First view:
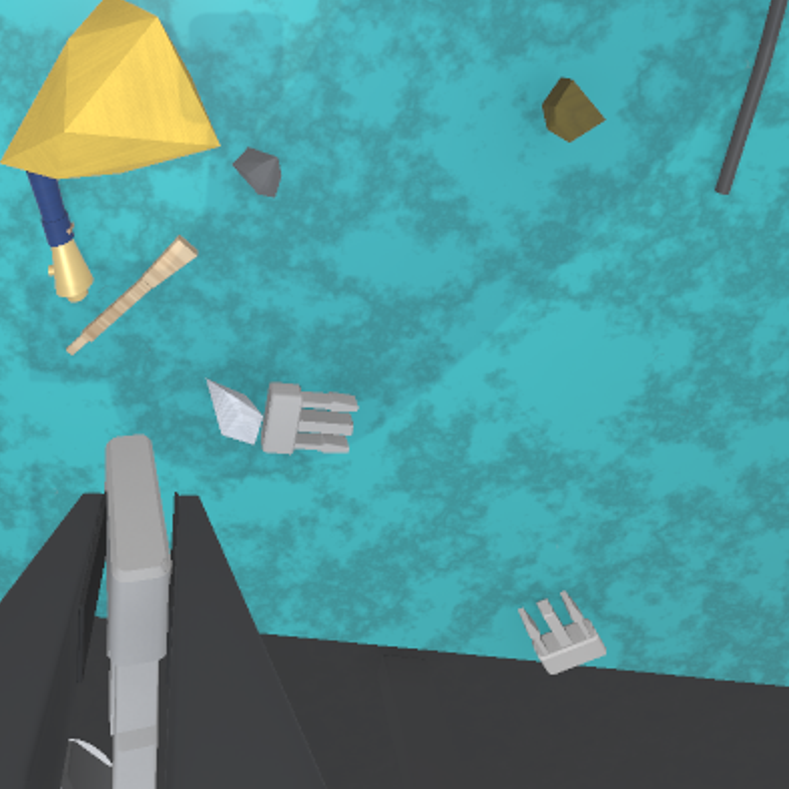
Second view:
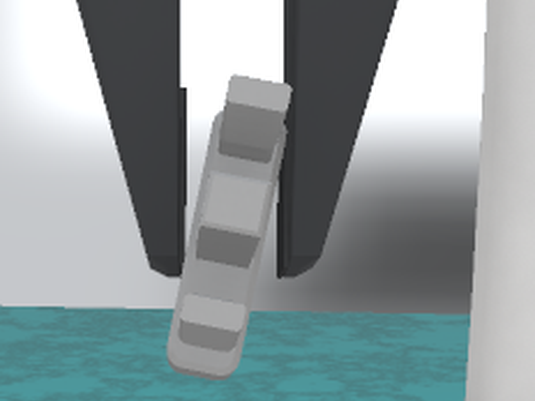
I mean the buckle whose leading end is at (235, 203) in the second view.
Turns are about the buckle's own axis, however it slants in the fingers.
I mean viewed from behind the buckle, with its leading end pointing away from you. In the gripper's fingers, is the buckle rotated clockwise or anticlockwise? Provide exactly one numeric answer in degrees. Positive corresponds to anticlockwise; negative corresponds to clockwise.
11.1
